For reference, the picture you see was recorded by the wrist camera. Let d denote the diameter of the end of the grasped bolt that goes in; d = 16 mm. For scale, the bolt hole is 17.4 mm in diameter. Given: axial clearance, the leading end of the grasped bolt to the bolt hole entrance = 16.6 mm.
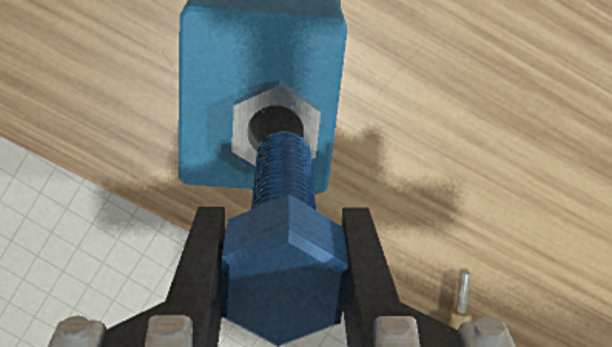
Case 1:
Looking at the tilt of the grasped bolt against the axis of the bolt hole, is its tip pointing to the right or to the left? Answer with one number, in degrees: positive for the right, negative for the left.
0
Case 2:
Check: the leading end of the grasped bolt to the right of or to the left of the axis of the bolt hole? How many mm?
Right, 2.6 mm
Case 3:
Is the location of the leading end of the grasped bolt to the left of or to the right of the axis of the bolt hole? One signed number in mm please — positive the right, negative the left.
2.6
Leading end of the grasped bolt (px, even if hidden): [283, 155]
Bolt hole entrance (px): [275, 132]
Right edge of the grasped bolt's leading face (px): [309, 156]
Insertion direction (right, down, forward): [-0.01, -0.46, 0.89]
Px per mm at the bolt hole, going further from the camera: 3.0
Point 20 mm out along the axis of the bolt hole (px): [274, 160]
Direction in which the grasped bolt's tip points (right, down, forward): [-0.01, -0.46, 0.89]
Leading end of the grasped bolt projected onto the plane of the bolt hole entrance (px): [284, 132]
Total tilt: 0°
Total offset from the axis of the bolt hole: 2.6 mm
